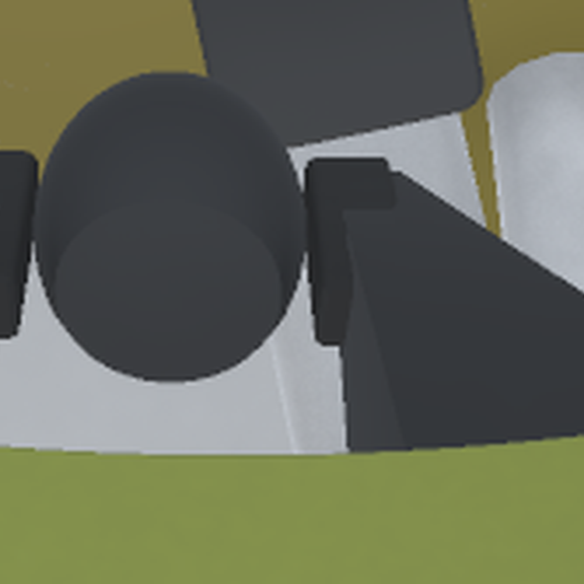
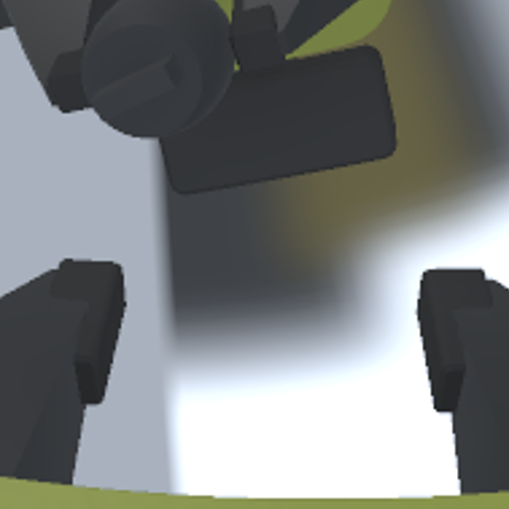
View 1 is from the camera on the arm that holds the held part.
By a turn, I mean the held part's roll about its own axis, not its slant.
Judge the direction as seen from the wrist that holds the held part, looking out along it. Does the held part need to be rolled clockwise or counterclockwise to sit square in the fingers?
counterclockwise

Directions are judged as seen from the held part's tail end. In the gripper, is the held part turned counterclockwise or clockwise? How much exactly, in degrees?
12° clockwise
